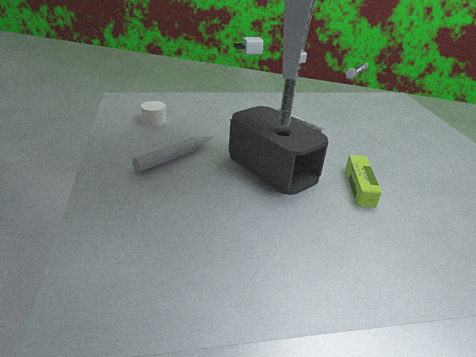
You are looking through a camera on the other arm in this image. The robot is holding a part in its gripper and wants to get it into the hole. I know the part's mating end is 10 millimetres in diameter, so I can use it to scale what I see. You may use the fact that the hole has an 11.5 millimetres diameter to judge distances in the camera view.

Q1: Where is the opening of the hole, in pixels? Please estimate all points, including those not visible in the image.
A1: [283, 131]

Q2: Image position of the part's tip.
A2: [283, 124]

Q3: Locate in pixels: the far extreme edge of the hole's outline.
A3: [283, 129]

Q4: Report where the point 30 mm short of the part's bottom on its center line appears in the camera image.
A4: [289, 90]

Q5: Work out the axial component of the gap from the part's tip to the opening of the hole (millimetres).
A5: 5.6 mm

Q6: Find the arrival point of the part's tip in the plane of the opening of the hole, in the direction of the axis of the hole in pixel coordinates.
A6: [282, 130]

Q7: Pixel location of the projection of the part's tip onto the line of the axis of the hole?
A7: [284, 125]

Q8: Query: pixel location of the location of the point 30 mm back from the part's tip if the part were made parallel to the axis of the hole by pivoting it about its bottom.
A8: [288, 90]
